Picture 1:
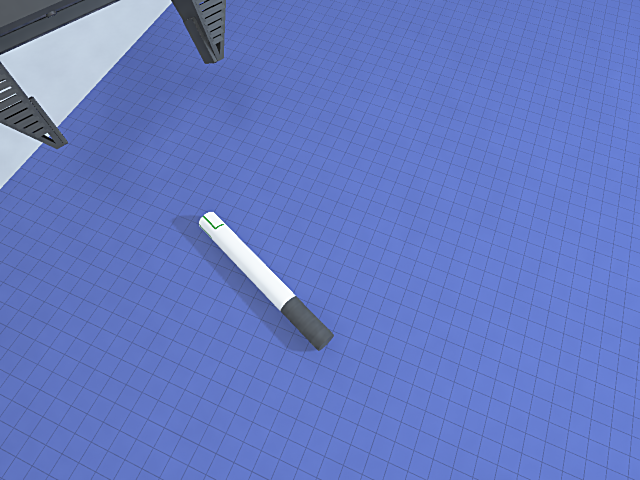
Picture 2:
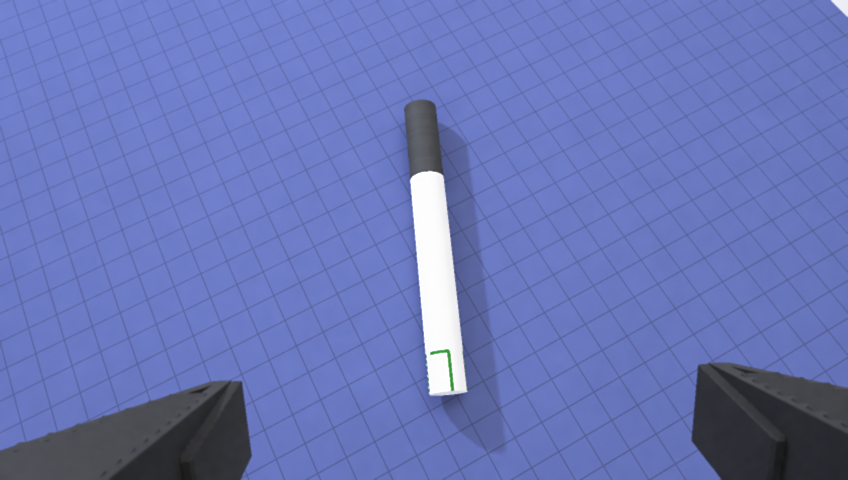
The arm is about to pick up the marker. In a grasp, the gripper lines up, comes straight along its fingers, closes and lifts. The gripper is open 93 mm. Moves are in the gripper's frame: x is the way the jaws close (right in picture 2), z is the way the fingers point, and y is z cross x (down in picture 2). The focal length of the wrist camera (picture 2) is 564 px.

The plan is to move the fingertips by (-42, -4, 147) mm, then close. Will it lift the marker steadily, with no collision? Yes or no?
Yes

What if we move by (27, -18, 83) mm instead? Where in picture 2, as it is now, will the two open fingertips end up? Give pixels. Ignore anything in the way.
(393, 236) and (665, 226)

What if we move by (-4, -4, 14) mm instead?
(248, 372) and (652, 358)

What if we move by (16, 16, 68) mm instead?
(363, 345) and (643, 335)

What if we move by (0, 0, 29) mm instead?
(281, 358) and (641, 345)

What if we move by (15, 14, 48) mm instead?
(352, 367) and (665, 356)

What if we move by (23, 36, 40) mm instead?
(382, 449) and (701, 438)
